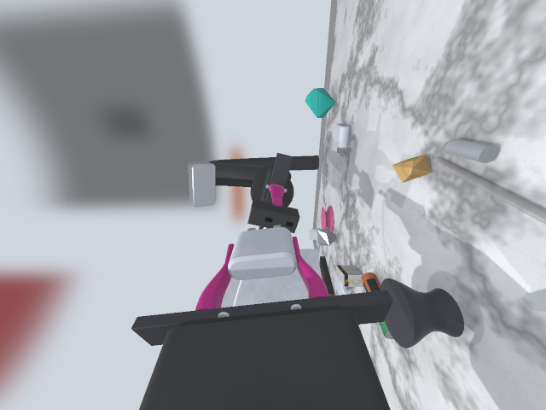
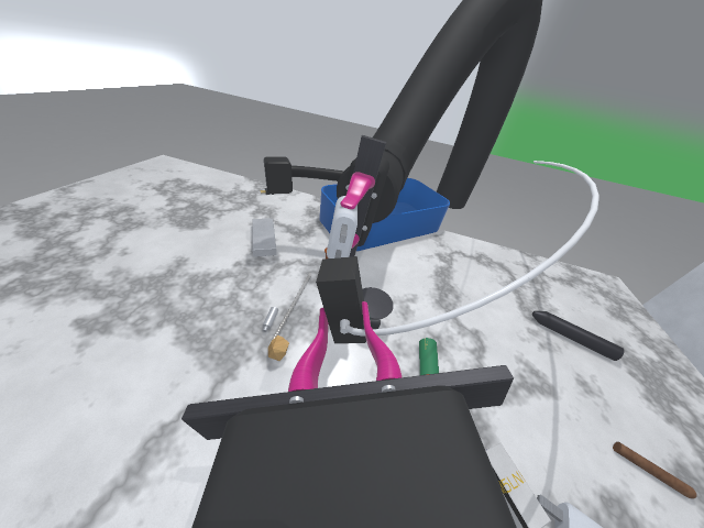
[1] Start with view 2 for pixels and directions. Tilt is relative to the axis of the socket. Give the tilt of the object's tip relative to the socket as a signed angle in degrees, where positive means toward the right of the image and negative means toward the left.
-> +2°
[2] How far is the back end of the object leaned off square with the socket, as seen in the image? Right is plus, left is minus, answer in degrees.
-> -2°
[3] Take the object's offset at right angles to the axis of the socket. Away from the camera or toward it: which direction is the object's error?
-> Toward the camera.
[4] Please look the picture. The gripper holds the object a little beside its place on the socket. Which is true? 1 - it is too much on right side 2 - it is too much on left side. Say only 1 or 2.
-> 2
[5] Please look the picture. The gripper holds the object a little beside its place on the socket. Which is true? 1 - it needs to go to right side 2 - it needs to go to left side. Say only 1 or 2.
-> 1
